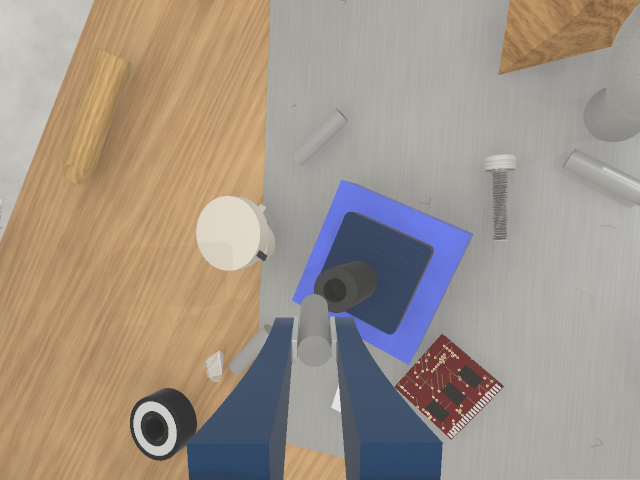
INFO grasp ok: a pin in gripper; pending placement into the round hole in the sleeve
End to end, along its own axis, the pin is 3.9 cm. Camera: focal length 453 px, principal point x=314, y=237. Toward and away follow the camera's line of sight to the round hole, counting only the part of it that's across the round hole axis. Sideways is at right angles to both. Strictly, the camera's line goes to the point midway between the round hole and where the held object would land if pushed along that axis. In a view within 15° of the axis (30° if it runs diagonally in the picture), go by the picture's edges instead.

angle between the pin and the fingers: 0°
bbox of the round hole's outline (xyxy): [323, 278, 346, 302]
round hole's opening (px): x=334, y=290
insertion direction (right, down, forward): [0.37, -0.03, 0.93]
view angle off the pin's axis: 21°
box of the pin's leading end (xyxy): [300, 294, 327, 319]
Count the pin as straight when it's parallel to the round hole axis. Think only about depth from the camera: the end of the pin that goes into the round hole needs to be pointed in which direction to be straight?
Toward the camera
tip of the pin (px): x=314, y=306
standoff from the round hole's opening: 27.2 mm
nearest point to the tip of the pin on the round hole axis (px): x=311, y=300
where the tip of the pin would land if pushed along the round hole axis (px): x=337, y=296
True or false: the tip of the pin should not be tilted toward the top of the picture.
True
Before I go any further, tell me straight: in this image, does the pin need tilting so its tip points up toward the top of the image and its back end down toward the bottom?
No
